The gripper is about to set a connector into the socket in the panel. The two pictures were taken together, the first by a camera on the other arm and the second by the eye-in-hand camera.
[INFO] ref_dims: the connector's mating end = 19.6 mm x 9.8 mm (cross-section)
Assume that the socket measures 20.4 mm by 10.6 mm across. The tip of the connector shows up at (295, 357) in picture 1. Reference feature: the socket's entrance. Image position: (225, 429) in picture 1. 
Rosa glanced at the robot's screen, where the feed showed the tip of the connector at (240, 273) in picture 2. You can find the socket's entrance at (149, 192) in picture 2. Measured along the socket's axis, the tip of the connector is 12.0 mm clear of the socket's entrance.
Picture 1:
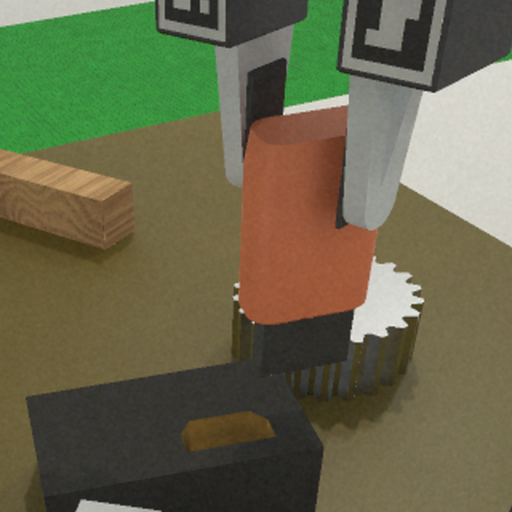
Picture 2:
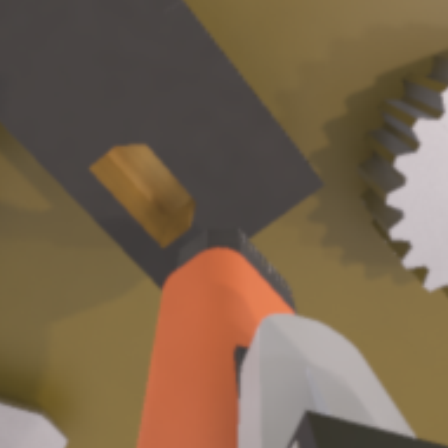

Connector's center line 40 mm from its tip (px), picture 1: (314, 176)
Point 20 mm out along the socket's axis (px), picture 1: (227, 352)
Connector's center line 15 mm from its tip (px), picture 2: (246, 329)
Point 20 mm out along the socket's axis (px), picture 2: (139, 241)
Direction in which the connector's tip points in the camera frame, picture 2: [0.04, -0.36, 0.93]
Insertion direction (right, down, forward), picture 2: [0.00, -0.35, 0.94]
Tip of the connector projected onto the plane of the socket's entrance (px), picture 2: (234, 241)
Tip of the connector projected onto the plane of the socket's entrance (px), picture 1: (291, 401)
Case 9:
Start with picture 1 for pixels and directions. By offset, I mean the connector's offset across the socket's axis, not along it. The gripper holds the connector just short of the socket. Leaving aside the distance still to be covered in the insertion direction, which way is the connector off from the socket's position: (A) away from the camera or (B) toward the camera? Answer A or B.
A
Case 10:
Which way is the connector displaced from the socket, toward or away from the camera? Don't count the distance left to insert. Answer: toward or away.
away
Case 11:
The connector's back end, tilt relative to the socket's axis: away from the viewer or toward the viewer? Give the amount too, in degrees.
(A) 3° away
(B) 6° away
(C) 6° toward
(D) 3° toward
D
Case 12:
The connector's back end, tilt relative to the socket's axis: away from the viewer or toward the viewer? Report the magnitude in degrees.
Toward, 3°
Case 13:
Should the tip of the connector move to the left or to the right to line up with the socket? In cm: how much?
Left, 1.5 cm
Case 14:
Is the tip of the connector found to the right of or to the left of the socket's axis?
Right
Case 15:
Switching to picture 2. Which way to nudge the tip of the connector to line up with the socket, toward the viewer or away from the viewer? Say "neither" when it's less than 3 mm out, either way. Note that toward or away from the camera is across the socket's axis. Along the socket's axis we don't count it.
Toward
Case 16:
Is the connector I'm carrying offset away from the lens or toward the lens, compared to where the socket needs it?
It's offset away from the lens.
